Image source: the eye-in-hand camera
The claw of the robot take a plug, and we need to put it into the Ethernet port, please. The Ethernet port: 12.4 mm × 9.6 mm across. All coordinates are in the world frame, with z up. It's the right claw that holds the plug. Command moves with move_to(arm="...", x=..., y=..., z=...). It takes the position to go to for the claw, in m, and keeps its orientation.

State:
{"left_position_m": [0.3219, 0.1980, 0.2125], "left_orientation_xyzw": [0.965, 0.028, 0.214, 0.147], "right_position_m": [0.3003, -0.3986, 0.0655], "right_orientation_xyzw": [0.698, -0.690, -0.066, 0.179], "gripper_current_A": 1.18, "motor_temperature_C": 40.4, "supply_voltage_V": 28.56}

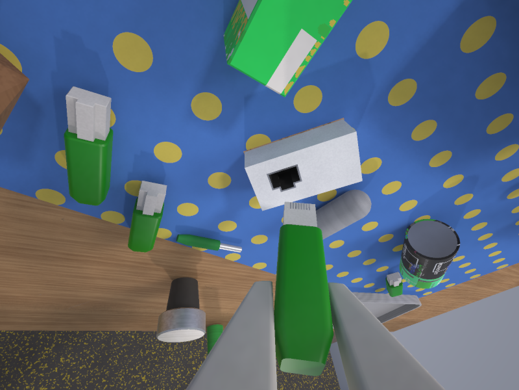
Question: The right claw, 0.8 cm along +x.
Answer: move_to(arm="right", x=0.3083, y=-0.3986, z=0.0655)
